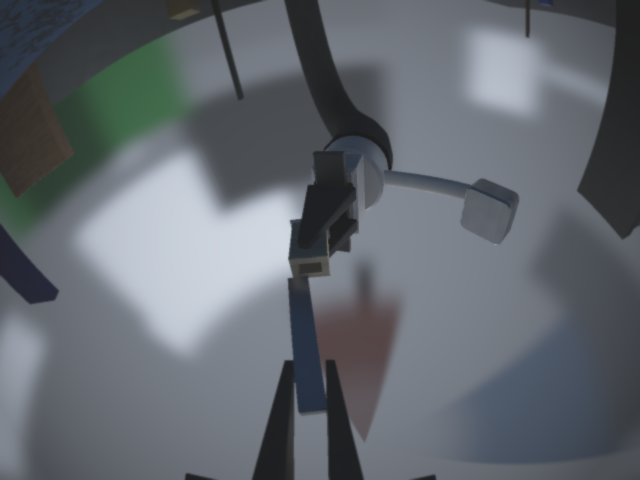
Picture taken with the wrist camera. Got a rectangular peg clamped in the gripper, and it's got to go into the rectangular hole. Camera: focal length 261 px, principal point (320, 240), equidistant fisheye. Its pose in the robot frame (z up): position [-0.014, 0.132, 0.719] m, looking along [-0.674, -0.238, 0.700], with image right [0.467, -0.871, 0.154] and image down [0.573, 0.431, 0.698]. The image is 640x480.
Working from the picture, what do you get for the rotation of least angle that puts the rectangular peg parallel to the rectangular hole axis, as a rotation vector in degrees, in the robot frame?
[1, 0, 6]
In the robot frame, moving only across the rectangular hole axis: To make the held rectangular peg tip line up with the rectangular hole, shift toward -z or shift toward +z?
-z
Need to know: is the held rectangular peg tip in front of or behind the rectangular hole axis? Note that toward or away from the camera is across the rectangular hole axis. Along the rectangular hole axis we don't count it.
Behind
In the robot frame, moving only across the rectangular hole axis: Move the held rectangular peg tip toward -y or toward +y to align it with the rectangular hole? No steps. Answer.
-y
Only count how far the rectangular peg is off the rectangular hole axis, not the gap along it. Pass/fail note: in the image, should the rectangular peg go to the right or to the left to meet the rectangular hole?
To the right
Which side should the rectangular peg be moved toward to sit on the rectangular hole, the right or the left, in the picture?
right
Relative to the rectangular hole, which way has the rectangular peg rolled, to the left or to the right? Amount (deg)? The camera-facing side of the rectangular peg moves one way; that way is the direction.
Right, 2.6°
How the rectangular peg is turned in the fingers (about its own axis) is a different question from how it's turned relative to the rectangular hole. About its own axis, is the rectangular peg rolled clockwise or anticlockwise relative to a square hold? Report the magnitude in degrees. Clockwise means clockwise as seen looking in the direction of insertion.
Anticlockwise, 3.6°
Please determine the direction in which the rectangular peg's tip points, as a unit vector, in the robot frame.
[-0.94, -0.33, 0.11]
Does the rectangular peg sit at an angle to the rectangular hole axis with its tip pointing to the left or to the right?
Left
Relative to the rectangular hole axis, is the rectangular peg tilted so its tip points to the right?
No
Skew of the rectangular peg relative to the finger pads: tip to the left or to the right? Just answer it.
Left
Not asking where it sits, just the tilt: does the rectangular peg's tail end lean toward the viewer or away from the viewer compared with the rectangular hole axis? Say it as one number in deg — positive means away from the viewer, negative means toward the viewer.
-1.3
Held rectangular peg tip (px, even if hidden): (298, 279)
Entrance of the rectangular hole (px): (309, 268)
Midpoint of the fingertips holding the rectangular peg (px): (309, 362)
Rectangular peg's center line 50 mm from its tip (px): (306, 355)
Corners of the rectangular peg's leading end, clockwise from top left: (288, 277), (306, 275), (307, 281), (290, 283)
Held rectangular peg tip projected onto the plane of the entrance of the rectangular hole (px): (298, 278)
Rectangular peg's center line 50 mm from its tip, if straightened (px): (294, 356)
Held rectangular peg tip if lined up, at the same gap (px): (309, 269)
